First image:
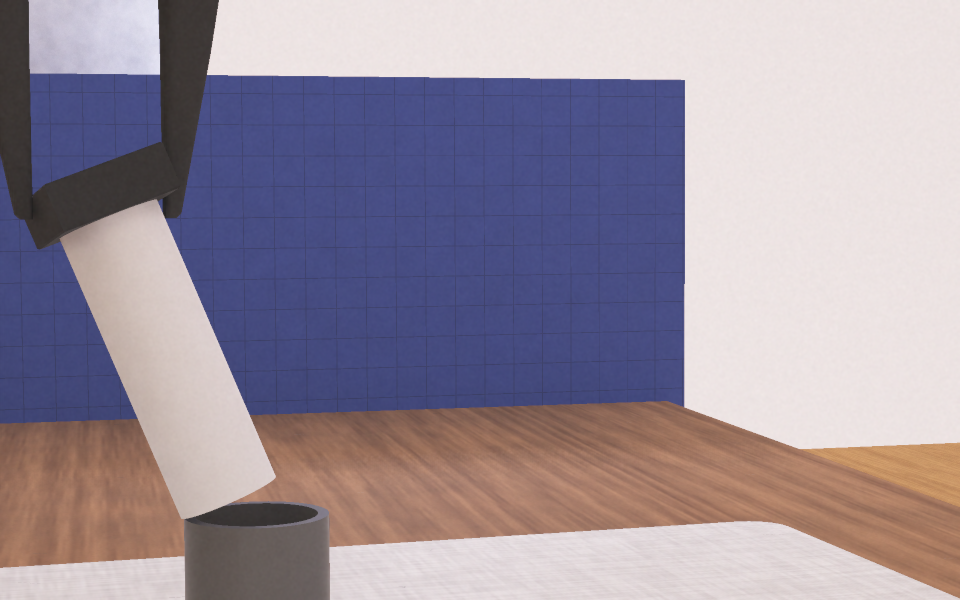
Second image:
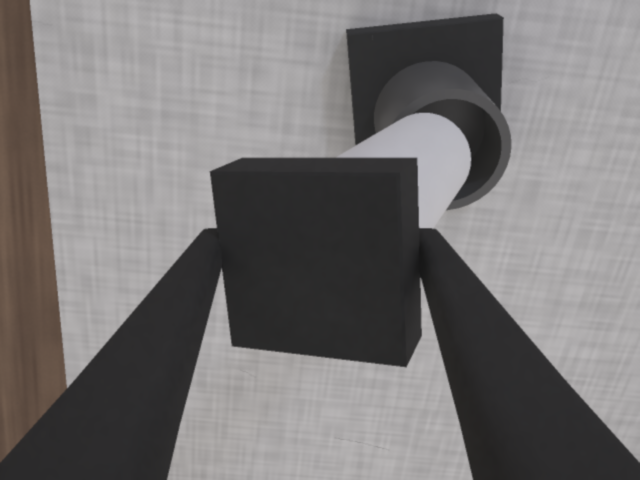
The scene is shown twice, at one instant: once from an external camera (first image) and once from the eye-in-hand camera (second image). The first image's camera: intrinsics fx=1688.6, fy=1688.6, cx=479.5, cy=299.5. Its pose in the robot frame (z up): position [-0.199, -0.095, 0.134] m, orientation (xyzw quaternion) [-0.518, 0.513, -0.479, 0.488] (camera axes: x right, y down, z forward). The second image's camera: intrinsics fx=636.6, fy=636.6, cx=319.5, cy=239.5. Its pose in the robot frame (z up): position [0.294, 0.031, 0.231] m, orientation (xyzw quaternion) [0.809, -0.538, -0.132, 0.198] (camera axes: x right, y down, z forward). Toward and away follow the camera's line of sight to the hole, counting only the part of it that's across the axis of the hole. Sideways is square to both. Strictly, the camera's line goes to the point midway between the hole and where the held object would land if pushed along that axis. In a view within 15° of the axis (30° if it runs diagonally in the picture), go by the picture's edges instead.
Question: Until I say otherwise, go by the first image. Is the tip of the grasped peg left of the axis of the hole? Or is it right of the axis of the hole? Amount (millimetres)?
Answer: Left, 7.4 mm
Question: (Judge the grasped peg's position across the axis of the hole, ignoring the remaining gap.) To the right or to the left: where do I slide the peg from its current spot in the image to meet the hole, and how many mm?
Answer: To the right, 7.4 mm
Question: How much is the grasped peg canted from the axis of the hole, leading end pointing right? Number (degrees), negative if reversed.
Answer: 22
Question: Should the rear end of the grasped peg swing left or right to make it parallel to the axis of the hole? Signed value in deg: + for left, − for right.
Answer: -22
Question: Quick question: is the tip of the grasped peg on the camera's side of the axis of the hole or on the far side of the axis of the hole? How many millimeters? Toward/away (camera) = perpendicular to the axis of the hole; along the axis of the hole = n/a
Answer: Camera's side, 2.1 mm
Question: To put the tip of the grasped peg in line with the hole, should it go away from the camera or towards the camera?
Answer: Away
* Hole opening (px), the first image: (256, 514)
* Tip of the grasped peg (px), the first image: (228, 497)
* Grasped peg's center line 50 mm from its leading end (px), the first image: (153, 324)
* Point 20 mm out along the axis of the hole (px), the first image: (255, 440)
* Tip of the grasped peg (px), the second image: (424, 159)
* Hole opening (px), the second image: (447, 152)
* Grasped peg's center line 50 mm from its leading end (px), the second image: (377, 203)
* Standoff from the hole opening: 5.3 mm
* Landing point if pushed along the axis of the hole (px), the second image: (421, 153)
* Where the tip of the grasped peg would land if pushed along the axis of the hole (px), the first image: (228, 516)
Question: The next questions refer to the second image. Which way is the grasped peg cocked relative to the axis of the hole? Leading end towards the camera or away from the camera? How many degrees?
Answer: Away, 17 deg
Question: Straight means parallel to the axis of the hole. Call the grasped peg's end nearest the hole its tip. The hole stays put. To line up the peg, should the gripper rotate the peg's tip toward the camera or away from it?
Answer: Rotate the tip 17° toward the camera.
